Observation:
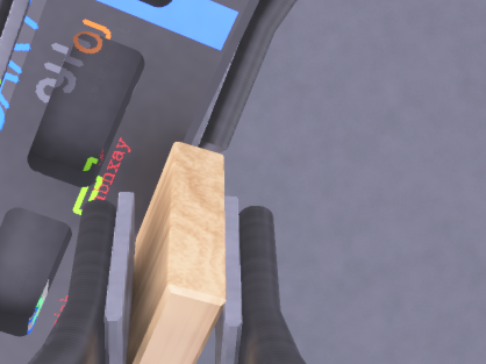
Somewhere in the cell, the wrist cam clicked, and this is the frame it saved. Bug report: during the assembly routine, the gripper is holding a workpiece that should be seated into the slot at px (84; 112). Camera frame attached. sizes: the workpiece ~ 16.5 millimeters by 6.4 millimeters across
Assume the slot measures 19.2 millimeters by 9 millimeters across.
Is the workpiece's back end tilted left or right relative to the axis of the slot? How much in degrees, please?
5° left
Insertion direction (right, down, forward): [-0.05, -0.53, 0.85]
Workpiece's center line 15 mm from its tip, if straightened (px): (186, 258)
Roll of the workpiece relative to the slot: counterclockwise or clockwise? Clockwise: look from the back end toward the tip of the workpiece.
Counterclockwise
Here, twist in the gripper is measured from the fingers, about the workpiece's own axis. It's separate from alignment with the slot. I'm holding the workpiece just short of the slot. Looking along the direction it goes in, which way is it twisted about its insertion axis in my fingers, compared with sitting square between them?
Clockwise
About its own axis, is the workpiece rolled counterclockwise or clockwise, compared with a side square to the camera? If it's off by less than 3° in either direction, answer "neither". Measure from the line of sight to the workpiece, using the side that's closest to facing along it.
Clockwise
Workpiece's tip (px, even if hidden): (178, 197)
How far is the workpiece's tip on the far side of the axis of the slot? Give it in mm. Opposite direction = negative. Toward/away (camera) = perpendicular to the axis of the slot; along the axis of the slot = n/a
11
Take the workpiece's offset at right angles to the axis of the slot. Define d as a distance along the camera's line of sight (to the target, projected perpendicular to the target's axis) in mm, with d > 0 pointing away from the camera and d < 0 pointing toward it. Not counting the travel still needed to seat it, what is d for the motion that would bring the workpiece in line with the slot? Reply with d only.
-11
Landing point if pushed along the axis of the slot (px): (177, 192)
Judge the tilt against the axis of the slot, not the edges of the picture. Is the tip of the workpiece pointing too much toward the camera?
Yes
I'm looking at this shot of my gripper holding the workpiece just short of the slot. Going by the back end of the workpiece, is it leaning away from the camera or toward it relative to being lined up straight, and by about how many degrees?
Away from the camera, 9°
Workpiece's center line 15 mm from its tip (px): (175, 275)
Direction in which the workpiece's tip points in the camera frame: [0.04, -0.66, 0.75]
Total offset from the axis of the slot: 16 mm
